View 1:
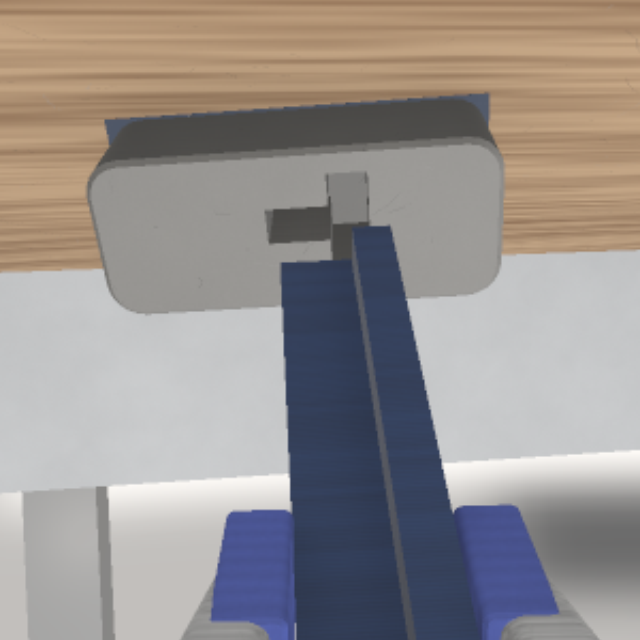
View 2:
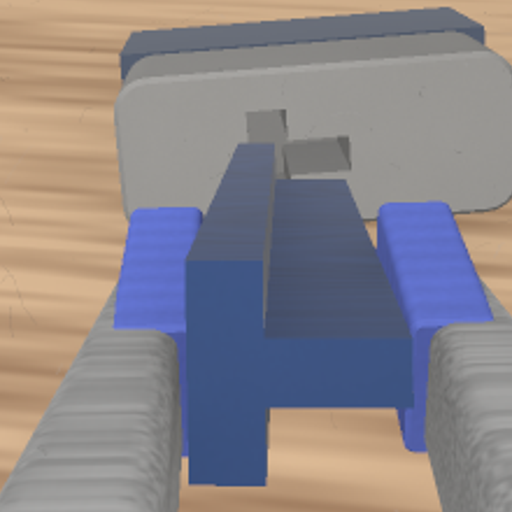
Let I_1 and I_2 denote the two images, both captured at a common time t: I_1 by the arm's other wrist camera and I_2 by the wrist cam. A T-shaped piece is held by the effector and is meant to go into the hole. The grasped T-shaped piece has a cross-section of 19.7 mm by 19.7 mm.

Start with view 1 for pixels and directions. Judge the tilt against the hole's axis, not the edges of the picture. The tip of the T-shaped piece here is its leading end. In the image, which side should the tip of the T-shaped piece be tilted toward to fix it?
Right
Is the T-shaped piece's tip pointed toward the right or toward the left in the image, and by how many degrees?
Toward the left, 4°
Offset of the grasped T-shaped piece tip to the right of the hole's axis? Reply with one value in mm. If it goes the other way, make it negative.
3
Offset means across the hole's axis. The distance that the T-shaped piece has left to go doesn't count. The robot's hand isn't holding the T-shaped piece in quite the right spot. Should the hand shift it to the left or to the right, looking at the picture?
It should shift it to the left.
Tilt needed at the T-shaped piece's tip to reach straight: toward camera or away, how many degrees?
Away, 9°
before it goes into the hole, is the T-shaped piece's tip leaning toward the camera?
yes
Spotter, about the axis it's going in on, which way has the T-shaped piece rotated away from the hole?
Clockwise
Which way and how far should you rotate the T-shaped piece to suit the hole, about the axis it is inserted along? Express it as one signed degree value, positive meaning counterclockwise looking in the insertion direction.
+3°
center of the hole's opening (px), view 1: [318, 224]
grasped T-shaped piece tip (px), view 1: [334, 273]
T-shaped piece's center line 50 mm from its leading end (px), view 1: [360, 486]
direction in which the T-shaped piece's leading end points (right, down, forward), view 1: [-0.07, -0.67, 0.74]
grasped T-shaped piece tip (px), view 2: [292, 195]
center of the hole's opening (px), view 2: [299, 157]
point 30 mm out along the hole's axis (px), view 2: [314, 205]
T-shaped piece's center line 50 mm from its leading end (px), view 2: [294, 257]
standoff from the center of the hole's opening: 23 mm
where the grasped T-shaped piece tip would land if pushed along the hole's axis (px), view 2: [283, 159]
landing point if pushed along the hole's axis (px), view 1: [334, 222]
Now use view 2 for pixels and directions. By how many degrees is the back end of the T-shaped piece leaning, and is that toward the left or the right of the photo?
2°, toward the left.
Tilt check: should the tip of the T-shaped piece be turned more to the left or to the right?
left
